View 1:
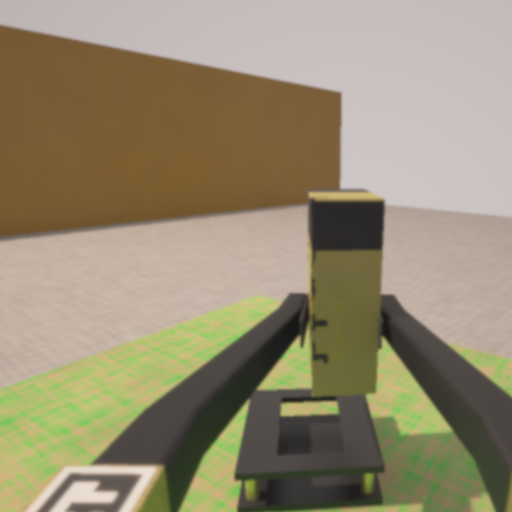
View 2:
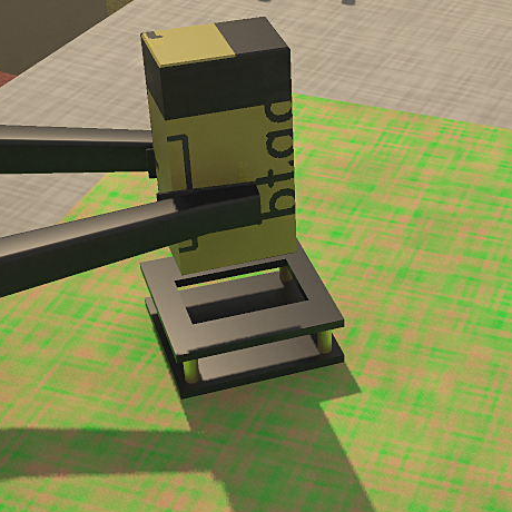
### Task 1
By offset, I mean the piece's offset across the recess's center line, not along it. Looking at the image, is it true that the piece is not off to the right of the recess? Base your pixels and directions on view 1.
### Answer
No
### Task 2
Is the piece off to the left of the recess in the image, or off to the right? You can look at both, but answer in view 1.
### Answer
It's off to the right.
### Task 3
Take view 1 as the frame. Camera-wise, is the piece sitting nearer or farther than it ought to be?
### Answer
nearer
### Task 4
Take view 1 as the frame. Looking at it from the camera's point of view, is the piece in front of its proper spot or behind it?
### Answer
front
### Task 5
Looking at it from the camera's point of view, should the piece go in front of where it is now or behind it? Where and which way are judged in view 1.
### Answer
behind
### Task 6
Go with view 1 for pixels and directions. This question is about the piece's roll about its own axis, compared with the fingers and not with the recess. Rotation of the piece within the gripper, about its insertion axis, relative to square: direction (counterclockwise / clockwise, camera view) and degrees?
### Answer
counterclockwise, 6°
